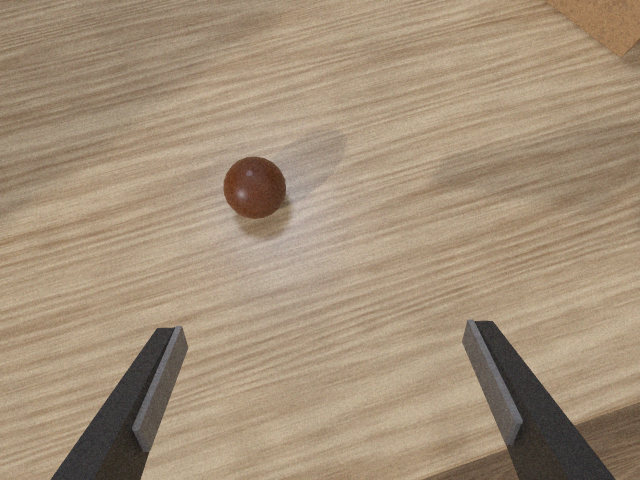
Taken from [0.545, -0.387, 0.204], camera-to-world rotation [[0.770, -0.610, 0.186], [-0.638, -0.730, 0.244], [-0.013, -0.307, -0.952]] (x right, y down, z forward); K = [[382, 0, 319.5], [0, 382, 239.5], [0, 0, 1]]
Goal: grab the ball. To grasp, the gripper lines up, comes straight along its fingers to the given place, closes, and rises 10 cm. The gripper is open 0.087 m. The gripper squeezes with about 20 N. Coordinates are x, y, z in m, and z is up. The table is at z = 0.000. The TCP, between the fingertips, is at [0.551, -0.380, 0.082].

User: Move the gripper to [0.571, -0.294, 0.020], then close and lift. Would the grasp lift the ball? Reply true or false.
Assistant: true

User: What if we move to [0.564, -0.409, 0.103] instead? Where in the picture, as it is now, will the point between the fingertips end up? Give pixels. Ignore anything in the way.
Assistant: [441, 385]

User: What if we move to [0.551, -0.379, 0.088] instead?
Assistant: [323, 329]
